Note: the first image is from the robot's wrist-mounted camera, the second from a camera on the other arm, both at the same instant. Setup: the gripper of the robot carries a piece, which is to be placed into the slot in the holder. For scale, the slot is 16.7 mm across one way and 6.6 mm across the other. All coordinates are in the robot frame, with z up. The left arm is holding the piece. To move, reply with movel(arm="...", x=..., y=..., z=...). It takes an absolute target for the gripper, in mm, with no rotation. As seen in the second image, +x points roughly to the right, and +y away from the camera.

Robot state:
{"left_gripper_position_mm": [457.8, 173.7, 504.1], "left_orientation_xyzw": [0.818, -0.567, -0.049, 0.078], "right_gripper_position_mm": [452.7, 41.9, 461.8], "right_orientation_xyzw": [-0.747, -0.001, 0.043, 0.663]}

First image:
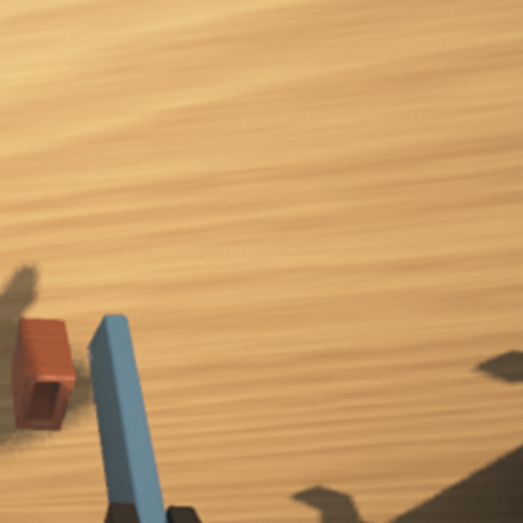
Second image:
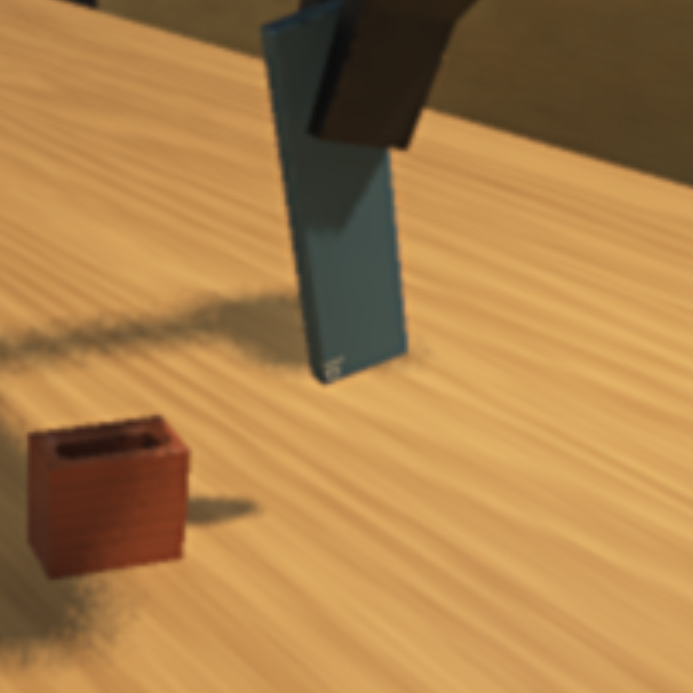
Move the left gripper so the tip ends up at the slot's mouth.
movel(arm="left", x=419.6, y=165.7, z=493.9)

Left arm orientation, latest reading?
[0.818, -0.567, -0.049, 0.078]
